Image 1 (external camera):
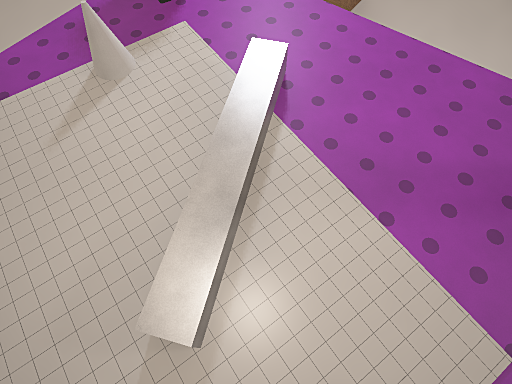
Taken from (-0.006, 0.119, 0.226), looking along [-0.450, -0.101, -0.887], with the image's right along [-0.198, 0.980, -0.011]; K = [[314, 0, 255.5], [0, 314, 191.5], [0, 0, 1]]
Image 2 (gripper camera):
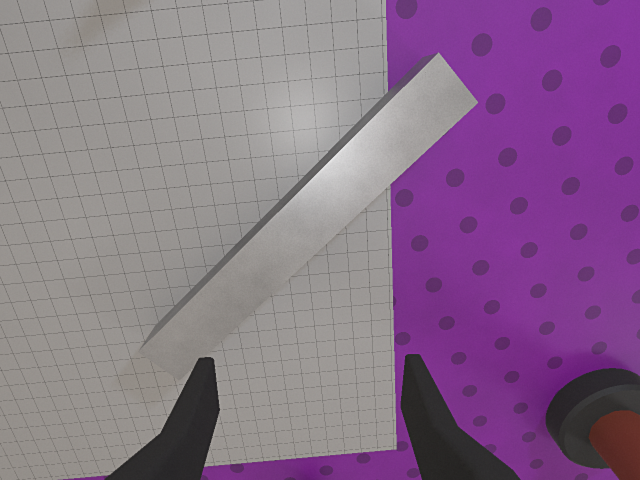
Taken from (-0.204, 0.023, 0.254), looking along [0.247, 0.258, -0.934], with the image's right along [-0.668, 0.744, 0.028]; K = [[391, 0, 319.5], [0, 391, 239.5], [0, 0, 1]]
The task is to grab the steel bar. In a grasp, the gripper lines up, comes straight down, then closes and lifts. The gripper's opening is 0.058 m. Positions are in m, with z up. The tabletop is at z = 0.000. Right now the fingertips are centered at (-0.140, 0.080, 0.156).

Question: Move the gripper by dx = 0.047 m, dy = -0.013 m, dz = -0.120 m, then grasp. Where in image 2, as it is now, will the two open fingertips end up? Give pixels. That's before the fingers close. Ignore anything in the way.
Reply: (196, 284) and (290, 283)

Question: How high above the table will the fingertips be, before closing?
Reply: 0.036 m

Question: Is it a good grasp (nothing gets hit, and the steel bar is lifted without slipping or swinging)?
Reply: No

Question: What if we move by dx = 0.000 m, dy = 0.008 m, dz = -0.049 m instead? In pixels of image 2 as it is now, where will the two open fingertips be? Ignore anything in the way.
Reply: (256, 315) and (389, 313)

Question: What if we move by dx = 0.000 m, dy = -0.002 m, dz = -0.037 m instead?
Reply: (233, 318) and (378, 316)

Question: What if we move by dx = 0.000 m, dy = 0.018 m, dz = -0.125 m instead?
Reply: (284, 259) and (377, 258)

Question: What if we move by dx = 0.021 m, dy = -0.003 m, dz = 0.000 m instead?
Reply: (170, 421) and (349, 417)

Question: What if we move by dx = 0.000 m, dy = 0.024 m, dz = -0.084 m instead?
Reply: (288, 297) and (398, 296)

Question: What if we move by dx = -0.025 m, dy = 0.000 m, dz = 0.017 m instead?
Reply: (262, 371) and (487, 367)

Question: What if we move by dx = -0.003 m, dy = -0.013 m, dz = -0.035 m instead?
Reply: (214, 299) and (365, 298)

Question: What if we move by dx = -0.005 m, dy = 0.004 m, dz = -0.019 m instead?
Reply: (247, 346) and (409, 343)
